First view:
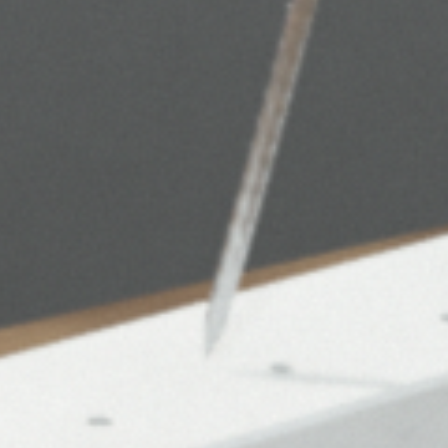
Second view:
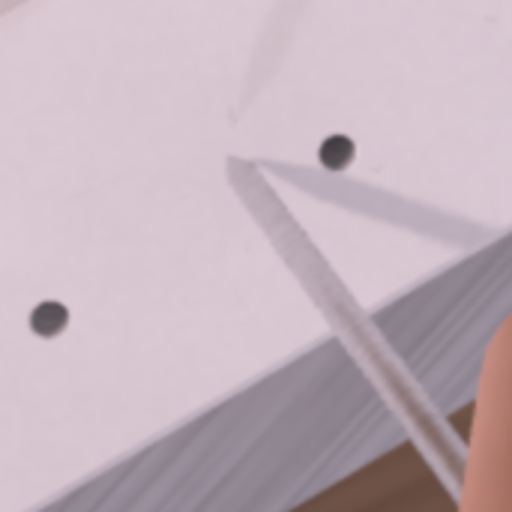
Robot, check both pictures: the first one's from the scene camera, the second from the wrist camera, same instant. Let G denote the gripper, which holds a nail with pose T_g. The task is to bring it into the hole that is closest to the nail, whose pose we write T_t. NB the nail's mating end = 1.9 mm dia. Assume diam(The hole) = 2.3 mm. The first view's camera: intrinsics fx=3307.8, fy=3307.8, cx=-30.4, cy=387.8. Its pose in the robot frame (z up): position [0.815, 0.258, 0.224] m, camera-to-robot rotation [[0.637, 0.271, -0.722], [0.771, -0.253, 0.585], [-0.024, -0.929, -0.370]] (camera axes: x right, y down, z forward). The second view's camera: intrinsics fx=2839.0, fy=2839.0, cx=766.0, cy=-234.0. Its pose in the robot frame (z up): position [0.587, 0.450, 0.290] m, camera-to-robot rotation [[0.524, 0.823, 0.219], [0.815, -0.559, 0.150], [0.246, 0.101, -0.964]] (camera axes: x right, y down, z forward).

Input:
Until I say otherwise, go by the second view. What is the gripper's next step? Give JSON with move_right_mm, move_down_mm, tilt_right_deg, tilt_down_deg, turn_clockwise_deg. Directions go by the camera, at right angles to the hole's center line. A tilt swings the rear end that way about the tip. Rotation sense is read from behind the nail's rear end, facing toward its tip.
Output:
{"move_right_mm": 6.6, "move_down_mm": 0.5, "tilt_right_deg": -12, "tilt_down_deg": -9, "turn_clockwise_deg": 0}
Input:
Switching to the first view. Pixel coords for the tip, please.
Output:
[205, 356]
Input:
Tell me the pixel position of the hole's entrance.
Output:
[283, 366]
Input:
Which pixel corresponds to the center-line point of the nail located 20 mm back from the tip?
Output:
[264, 146]
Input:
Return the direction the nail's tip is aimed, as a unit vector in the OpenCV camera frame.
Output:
[-0.20, 0.85, 0.49]
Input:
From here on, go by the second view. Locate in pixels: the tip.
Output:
[227, 156]
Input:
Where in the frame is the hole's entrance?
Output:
[338, 153]
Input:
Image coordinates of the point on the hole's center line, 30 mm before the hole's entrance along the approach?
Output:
[398, 292]
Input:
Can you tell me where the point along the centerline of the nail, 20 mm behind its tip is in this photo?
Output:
[331, 297]
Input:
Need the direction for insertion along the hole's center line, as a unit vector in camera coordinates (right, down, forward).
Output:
[-0.25, -0.10, 0.96]
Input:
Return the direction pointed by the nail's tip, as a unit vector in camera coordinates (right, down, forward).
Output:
[-0.44, -0.25, 0.86]
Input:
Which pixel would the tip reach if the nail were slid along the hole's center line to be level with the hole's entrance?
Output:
[226, 151]
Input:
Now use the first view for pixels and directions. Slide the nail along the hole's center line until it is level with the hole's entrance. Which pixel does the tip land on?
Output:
[205, 370]
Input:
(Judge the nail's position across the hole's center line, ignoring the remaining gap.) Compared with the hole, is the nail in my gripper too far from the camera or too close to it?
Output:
It's too close to the camera.
